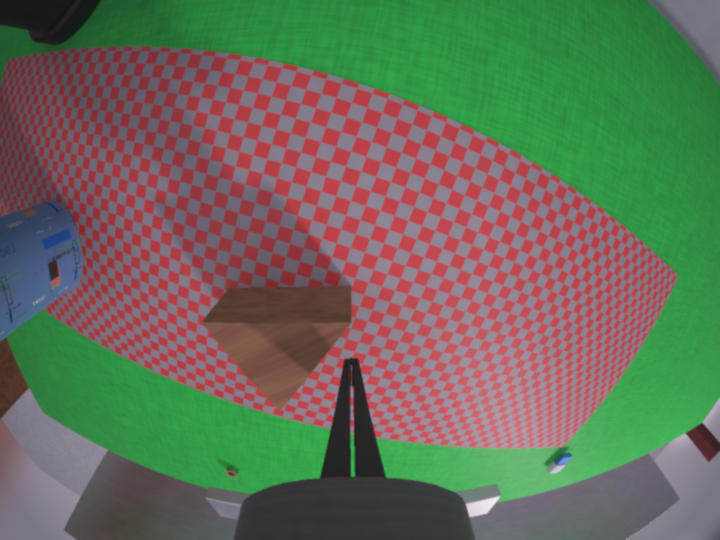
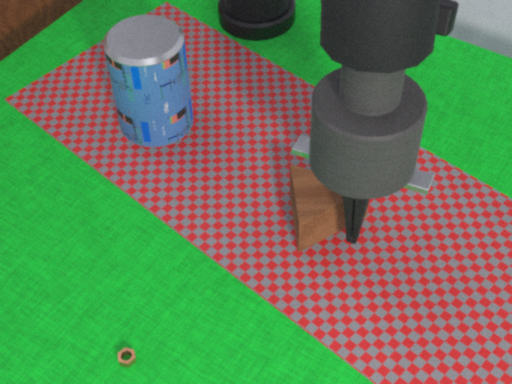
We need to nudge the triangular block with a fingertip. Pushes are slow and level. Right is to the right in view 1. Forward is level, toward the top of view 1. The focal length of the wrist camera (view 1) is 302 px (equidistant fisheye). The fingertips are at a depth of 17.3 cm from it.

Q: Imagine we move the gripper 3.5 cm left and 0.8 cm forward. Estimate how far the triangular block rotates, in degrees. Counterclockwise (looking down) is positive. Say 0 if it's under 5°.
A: -18

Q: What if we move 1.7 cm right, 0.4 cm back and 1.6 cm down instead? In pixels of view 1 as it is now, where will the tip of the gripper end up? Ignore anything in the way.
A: (378, 350)

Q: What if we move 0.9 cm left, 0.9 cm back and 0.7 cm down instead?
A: (337, 366)

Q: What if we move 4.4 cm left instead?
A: (279, 361)

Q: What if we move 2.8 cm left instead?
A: (305, 361)

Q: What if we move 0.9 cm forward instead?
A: (351, 350)
